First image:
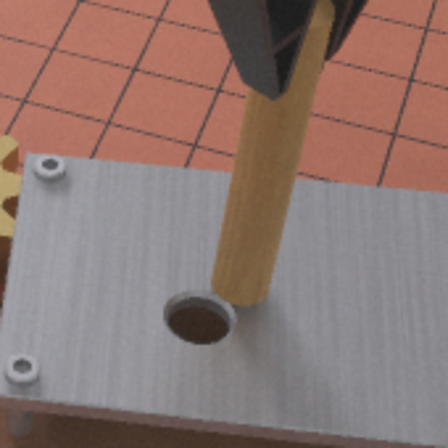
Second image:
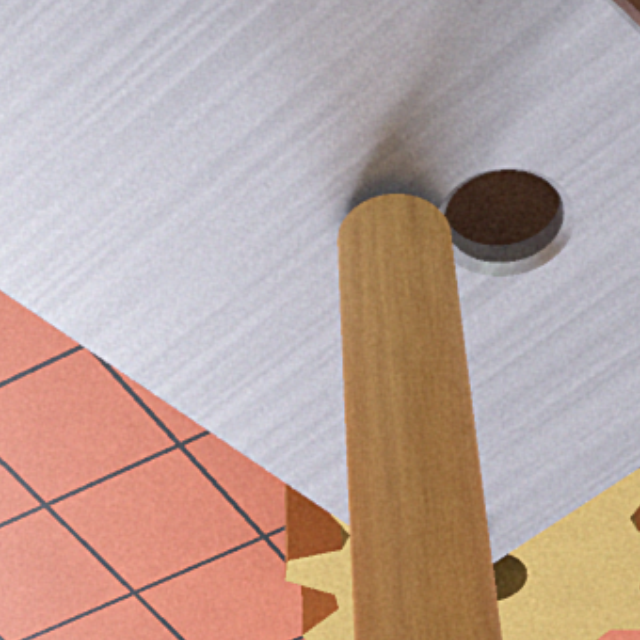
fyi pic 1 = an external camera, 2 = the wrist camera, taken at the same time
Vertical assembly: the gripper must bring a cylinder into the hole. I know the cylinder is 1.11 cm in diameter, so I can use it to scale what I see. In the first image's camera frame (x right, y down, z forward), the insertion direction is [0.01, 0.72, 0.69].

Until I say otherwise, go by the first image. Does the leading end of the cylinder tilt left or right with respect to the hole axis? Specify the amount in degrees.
1° left
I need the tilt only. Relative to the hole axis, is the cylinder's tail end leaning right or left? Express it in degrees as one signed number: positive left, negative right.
-1
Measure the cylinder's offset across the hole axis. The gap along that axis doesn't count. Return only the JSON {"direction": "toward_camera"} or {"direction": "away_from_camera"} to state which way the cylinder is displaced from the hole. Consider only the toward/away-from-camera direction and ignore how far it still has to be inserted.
{"direction": "away_from_camera"}
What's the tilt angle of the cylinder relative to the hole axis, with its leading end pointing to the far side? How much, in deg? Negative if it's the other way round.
1
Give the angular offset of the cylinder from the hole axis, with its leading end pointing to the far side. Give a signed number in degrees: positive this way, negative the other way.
1
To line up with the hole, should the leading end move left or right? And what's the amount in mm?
6.3 mm left
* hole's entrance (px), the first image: x=199, y=317
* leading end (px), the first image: x=240, y=283
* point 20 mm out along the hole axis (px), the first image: x=211, y=243
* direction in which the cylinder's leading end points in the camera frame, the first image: [0.00, 0.71, 0.71]
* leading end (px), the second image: x=394, y=239
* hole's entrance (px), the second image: x=505, y=223
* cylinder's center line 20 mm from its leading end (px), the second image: x=406, y=382
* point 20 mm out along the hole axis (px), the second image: x=529, y=366
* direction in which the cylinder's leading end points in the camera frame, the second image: [-0.06, -0.55, 0.84]
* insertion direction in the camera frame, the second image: [-0.06, -0.56, 0.82]
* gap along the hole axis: 1.4 mm
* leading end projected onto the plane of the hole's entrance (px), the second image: x=393, y=229
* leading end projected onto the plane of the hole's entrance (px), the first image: x=239, y=289
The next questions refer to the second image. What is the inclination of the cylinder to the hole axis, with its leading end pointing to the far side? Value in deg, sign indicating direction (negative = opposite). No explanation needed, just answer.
1
